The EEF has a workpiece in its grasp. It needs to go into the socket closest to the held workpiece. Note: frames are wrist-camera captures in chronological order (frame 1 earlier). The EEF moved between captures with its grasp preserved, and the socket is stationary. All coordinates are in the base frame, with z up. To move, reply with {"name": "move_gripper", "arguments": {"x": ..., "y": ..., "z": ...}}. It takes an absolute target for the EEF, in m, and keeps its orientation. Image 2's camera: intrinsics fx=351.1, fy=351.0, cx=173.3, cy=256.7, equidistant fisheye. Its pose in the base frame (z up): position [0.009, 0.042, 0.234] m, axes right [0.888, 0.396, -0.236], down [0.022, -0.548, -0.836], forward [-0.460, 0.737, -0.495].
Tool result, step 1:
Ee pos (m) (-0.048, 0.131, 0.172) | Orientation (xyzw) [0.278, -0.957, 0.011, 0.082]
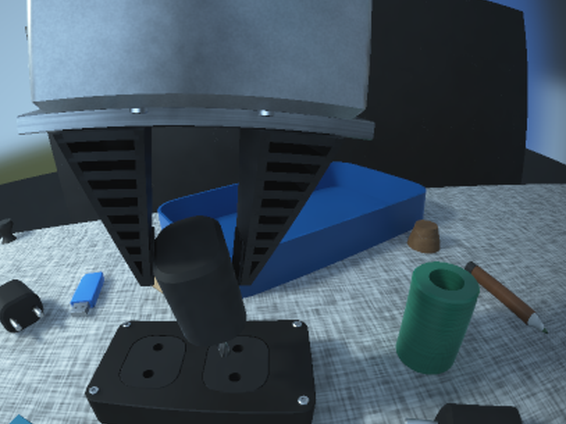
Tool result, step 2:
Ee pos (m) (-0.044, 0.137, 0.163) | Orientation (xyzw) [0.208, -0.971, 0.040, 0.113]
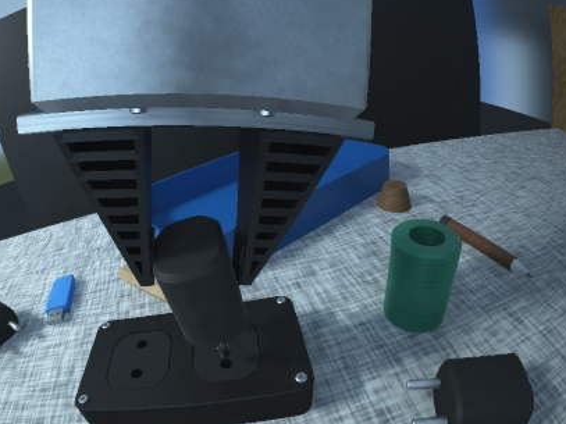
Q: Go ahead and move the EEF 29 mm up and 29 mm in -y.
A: {"name": "move_gripper", "arguments": {"x": -0.044, "y": 0.108, "z": 0.192}}
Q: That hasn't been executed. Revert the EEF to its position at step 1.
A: {"name": "move_gripper", "arguments": {"x": -0.048, "y": 0.131, "z": 0.172}}
